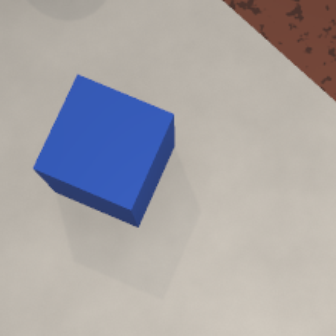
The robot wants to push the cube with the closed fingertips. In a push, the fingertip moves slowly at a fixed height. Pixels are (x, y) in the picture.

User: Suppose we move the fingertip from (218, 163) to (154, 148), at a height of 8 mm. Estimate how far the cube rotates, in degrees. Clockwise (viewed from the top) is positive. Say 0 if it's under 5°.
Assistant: -20
